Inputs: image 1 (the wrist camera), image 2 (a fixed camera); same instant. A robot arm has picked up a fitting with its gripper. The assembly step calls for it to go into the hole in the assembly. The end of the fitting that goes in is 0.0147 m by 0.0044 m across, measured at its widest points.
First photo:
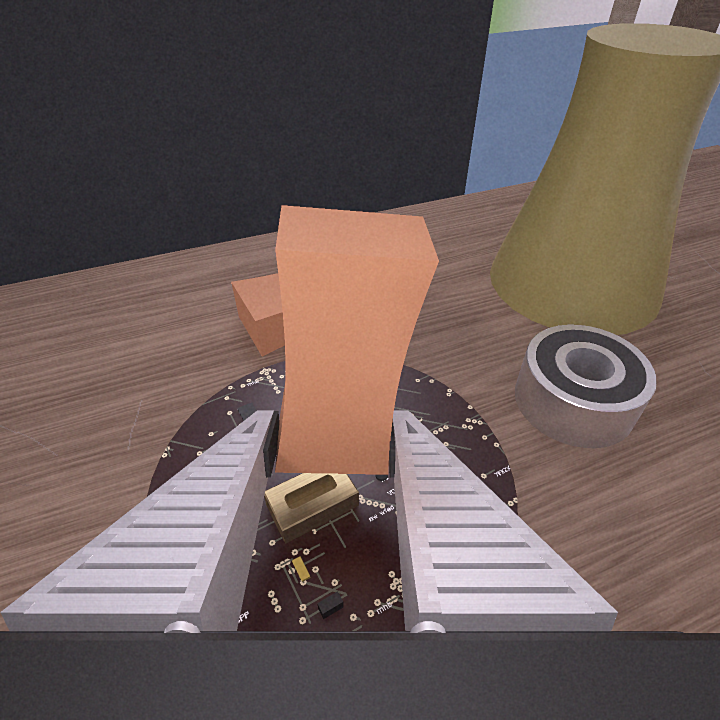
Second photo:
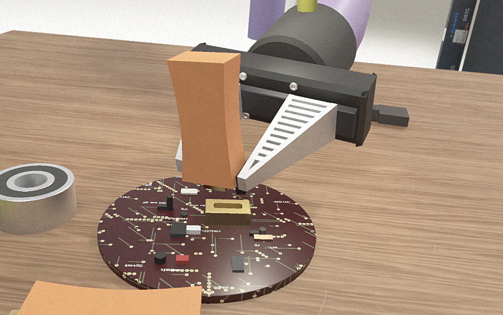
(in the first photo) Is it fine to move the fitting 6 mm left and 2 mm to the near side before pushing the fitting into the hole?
No. Tilt the fitting's rear end 7 deg left and 3 deg to the near side, pivoting on its tip. Turn it 27 deg counterclockwise, as seen from its rear end. Then make that move, and slide it straight in.
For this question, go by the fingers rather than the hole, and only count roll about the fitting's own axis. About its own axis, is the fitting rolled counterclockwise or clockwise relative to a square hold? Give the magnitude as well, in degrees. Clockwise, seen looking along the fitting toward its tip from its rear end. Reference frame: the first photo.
counterclockwise, 3 deg
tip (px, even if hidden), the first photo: x=329, y=461
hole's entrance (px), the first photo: x=310, y=491
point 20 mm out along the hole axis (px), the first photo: x=305, y=451
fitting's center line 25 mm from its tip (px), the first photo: x=336, y=399
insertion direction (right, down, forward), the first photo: [0.00, 0.72, 0.69]
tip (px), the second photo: x=216, y=188
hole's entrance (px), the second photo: x=228, y=205
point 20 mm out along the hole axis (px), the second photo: x=230, y=173
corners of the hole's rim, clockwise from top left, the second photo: x=213, y=202, x=242, y=203, x=242, y=208, x=213, y=207
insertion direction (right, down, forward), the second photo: [-0.08, 0.91, 0.41]
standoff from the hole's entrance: 11 mm
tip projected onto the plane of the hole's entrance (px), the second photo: x=215, y=205
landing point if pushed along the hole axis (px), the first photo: x=331, y=481
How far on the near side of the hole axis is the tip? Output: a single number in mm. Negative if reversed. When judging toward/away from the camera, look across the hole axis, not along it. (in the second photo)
0
